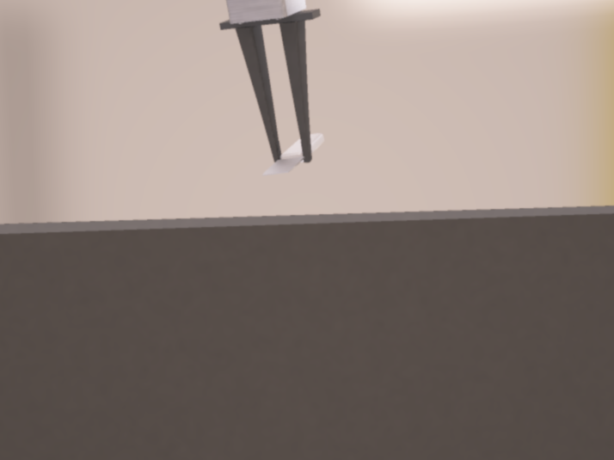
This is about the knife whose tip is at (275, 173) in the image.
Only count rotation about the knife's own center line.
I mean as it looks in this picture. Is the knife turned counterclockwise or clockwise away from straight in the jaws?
counterclockwise
